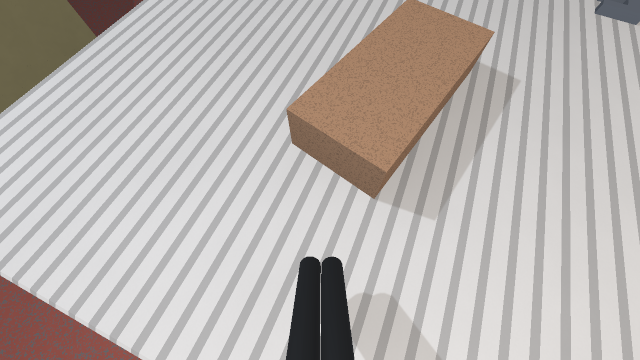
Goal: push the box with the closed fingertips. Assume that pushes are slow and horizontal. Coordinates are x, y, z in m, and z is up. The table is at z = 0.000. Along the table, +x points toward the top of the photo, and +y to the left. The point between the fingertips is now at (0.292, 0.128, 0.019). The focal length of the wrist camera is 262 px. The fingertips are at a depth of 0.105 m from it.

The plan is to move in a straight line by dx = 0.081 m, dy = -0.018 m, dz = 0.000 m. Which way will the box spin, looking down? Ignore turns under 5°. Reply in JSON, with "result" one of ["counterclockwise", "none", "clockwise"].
{"result": "clockwise"}

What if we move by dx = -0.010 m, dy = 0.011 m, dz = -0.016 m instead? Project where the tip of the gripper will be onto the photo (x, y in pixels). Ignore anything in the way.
(296, 304)

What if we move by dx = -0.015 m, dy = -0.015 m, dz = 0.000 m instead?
(361, 317)

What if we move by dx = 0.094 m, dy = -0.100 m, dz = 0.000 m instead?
(498, 98)
